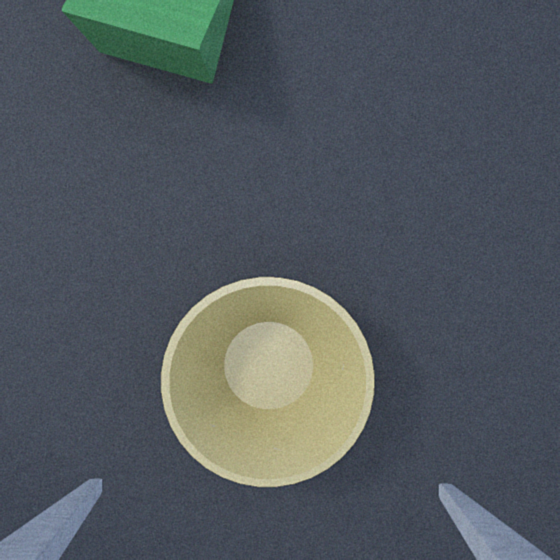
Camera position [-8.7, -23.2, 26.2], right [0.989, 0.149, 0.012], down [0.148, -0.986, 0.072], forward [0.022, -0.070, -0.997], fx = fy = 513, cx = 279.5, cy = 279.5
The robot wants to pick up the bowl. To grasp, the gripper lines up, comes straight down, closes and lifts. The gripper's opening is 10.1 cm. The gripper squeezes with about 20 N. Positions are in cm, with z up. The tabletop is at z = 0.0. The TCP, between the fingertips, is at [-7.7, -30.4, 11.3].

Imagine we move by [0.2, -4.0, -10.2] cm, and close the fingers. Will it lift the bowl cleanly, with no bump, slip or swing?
No.

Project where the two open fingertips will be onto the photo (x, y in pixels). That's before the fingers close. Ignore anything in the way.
[164, 465] and [365, 468]

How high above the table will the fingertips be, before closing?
1.1 cm
